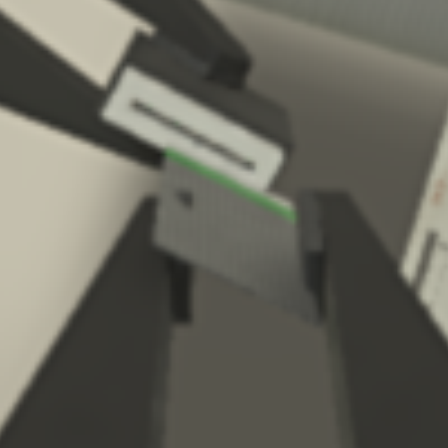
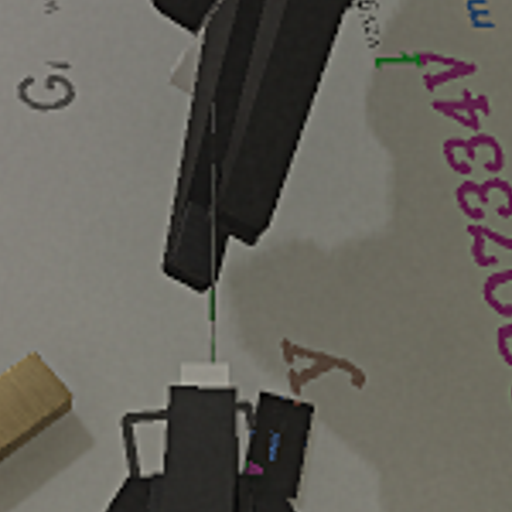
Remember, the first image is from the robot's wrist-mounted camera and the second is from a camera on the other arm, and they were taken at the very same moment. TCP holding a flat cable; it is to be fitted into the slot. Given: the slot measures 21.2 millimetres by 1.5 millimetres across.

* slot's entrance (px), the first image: x=193, y=137
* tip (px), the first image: x=229, y=173
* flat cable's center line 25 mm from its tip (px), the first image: x=232, y=217
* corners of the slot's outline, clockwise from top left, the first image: x=133, y=99, x=256, y=165, x=252, y=174, x=129, y=108
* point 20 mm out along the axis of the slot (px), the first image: x=189, y=170
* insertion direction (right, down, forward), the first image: [-0.02, -0.27, 0.96]
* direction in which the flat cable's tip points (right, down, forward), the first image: [-0.04, -0.24, 0.97]
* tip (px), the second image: x=212, y=370
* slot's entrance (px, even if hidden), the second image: x=208, y=404
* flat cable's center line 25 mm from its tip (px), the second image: x=213, y=255
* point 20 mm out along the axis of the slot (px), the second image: x=213, y=305
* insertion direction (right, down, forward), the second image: [-0.05, 0.92, -0.40]
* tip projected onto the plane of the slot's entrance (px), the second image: x=209, y=421
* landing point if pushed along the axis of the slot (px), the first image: x=229, y=156
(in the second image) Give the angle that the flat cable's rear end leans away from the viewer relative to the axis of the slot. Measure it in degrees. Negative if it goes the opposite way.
0
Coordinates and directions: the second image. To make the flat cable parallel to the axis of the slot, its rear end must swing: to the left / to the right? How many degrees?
2 degrees right
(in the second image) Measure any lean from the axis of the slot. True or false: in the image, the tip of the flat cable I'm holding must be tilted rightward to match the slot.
False
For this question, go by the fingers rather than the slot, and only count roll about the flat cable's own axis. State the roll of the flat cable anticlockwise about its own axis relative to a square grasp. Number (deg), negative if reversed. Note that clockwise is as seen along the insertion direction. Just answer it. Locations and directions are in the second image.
-30
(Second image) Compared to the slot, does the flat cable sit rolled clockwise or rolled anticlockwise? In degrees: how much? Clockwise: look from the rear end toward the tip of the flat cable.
1 degree anticlockwise
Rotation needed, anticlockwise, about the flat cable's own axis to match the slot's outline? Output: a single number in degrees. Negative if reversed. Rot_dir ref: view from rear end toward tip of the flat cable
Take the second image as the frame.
-1
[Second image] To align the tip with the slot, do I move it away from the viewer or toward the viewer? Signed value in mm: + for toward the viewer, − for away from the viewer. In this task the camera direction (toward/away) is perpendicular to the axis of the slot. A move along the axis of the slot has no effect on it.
+6.2
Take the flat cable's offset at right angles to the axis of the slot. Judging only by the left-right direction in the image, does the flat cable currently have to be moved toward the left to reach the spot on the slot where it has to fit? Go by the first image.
Yes
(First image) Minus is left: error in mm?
5.4 mm
